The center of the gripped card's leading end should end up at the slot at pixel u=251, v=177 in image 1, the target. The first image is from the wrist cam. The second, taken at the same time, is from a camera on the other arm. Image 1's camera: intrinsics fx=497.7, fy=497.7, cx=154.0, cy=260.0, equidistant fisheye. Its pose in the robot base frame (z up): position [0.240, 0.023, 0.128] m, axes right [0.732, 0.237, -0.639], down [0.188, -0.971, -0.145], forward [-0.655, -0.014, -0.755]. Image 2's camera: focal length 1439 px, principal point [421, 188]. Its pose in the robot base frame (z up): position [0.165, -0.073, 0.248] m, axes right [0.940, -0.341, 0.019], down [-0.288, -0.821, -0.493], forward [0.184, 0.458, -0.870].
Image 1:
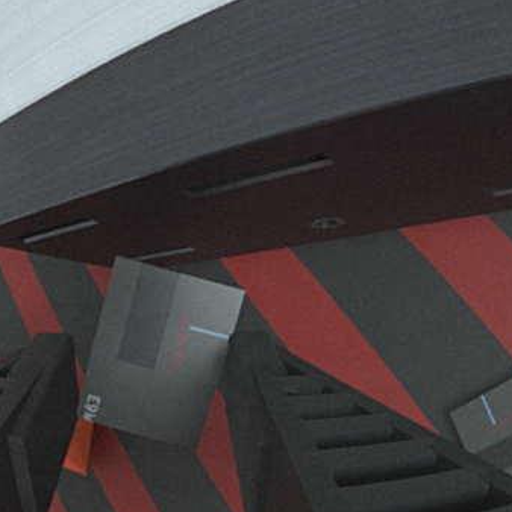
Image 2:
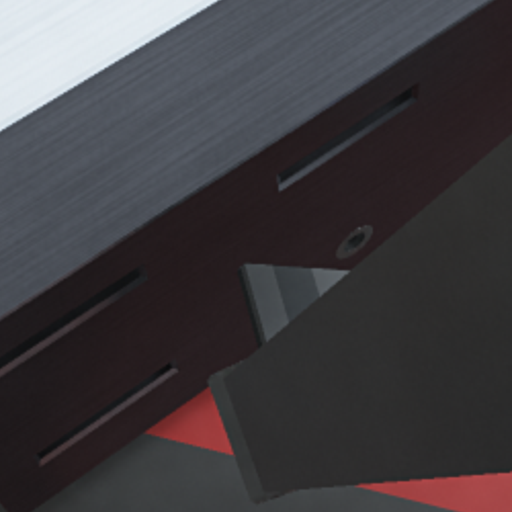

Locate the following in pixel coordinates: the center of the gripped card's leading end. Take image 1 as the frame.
[180, 272]

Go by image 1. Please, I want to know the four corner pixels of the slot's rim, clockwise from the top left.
[181, 191], [320, 155], [329, 163], [193, 196]

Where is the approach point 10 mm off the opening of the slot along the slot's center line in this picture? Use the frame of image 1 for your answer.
[255, 238]

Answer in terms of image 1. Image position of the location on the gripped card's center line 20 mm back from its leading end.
[152, 375]

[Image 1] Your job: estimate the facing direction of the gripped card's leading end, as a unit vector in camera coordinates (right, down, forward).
[0.26, -0.96, -0.06]

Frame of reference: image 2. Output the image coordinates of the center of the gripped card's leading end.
[307, 270]

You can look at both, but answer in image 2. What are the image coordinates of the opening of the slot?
[349, 136]

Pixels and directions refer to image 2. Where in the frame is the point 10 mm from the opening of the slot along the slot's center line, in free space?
[389, 181]

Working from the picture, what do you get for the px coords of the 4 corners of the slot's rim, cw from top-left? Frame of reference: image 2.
[281, 175], [415, 86], [414, 99], [282, 187]

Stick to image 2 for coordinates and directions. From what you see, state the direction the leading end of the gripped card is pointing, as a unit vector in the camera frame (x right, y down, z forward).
[-0.30, -0.84, 0.45]

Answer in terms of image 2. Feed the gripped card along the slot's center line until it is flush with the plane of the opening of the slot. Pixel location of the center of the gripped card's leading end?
[257, 212]

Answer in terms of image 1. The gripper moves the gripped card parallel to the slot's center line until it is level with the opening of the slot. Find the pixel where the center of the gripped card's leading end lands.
[179, 205]

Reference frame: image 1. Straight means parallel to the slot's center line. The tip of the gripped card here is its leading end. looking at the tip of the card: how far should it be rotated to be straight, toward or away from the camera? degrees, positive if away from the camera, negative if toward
+13°

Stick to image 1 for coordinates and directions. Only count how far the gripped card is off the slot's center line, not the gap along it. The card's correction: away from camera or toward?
Toward the camera.

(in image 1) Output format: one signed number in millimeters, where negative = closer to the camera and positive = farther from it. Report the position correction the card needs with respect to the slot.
-12.9

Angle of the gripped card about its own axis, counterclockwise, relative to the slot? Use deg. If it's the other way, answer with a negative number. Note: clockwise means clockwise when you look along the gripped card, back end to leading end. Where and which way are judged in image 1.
-37

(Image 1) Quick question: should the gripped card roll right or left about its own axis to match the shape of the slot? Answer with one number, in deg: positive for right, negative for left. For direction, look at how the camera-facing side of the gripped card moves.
-37

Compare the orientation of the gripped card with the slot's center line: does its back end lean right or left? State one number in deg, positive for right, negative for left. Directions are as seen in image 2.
-21
